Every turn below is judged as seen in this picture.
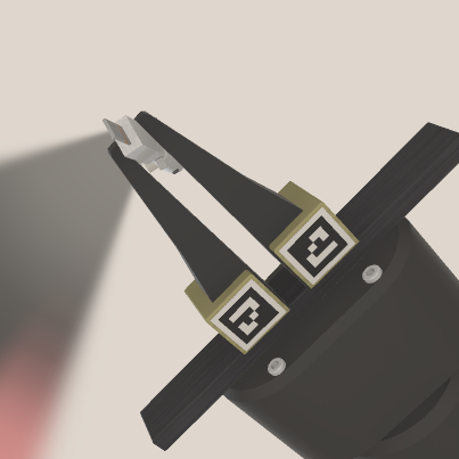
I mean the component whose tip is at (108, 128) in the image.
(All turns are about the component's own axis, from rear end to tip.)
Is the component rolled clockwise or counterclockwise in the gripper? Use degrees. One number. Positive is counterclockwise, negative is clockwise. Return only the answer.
-16
